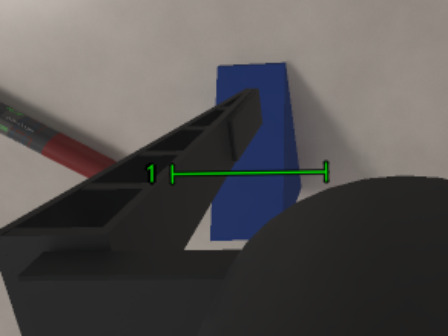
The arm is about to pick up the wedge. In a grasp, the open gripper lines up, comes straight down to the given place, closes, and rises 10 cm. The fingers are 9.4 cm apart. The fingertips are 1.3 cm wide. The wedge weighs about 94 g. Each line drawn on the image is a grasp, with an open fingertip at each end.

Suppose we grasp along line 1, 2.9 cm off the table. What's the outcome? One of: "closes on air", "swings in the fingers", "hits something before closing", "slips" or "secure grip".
secure grip
